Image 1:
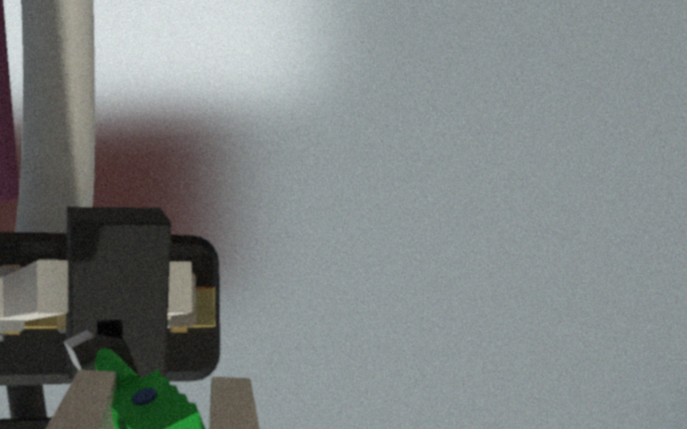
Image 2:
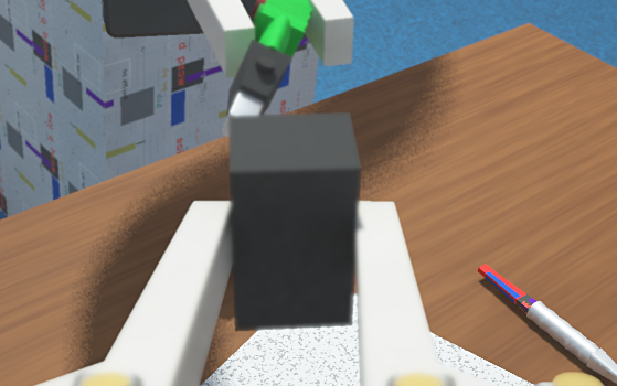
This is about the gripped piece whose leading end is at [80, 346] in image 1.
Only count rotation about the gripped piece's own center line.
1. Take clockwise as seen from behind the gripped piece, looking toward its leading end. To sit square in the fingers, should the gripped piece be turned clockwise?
Yes
